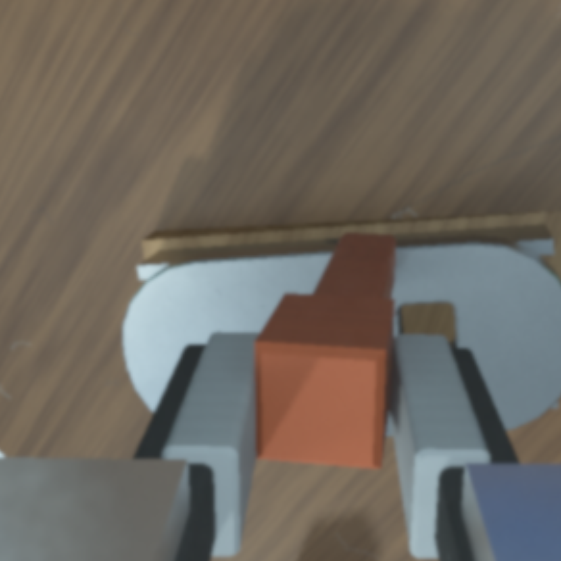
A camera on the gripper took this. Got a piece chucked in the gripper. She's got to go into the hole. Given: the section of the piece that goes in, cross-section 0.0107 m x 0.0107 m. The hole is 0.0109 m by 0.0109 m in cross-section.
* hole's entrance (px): (427, 330)
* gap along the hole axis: 1.1 mm
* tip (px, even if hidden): (367, 259)
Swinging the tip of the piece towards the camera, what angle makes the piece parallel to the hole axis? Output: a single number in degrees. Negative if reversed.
0
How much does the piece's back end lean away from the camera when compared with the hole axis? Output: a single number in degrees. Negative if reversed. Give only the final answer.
0
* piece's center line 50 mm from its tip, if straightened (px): (330, 362)
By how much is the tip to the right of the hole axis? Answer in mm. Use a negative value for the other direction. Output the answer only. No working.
-14.1
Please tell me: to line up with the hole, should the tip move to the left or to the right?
right
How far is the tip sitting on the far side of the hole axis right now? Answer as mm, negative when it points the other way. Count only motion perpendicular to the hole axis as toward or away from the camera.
-12.2
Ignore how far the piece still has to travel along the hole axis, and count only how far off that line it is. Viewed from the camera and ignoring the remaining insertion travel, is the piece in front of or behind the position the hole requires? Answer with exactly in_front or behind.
in_front
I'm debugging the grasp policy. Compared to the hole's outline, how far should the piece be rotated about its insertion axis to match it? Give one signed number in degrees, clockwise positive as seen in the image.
-7°
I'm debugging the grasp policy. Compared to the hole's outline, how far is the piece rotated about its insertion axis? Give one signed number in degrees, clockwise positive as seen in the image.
7°
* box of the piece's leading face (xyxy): [343, 234, 392, 283]
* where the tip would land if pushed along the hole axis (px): (368, 257)
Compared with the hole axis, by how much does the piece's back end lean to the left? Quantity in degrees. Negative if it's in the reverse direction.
-1
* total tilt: 1°
